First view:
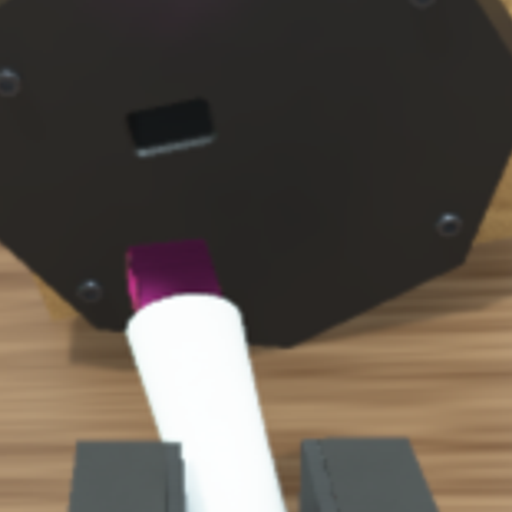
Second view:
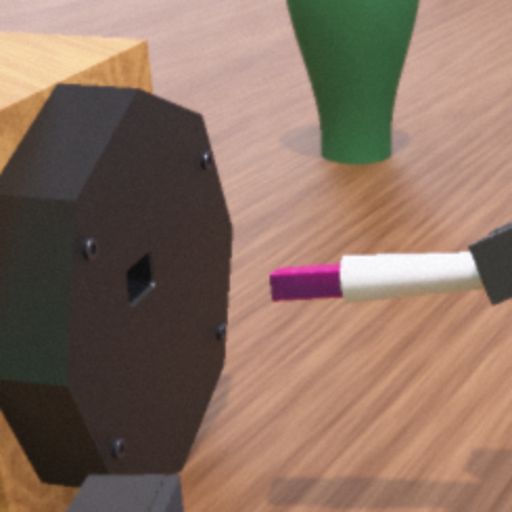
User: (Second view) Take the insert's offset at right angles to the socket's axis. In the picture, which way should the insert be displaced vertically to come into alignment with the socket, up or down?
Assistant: Down
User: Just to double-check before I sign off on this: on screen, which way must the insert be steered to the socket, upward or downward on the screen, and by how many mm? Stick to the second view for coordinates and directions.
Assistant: Downward, 1.3 mm
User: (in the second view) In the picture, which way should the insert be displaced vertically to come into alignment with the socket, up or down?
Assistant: Down
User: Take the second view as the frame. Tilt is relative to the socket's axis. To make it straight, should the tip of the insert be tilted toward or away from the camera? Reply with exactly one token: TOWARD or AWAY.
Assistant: AWAY
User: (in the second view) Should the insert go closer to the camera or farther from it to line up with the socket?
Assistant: Farther
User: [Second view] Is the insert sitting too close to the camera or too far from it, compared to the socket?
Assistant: Too close
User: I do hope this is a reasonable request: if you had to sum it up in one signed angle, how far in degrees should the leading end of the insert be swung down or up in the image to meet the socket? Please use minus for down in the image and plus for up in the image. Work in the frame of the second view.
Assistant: +9°
